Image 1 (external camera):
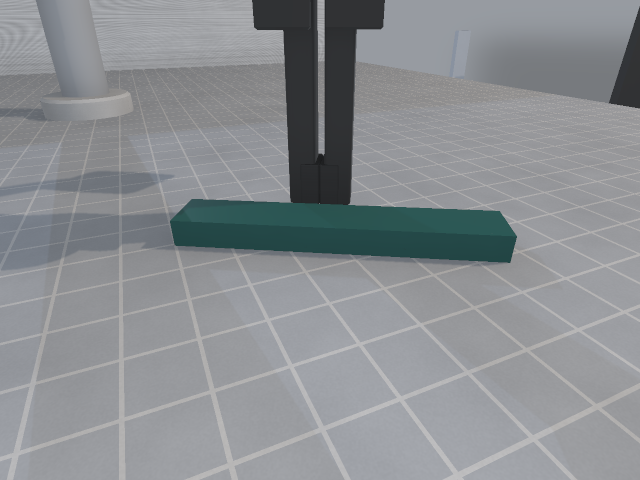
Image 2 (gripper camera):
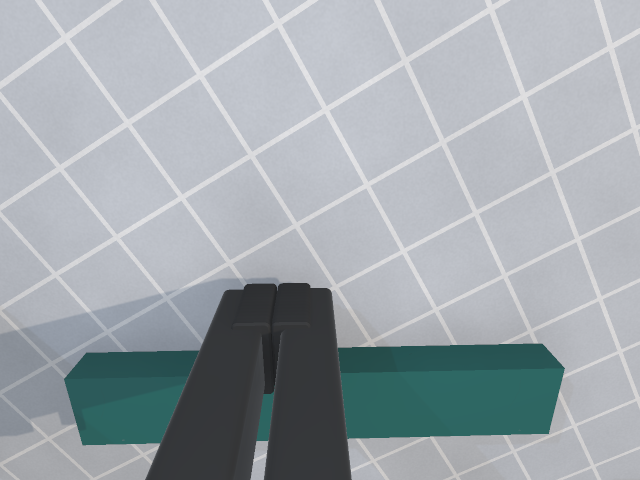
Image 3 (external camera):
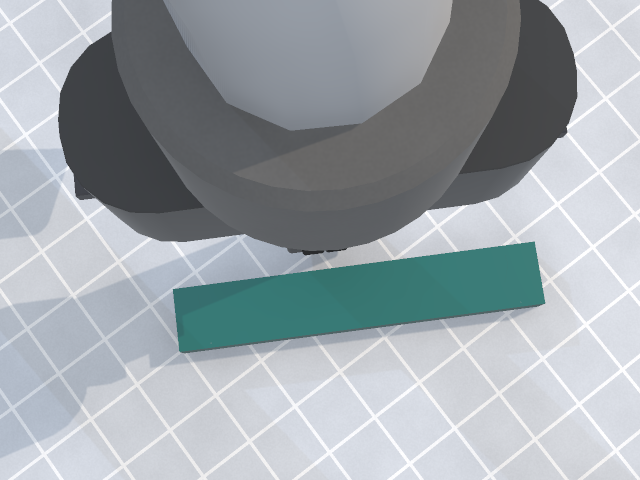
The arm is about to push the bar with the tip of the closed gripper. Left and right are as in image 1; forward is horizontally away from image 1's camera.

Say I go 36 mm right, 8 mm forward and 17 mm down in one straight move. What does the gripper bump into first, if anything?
The table
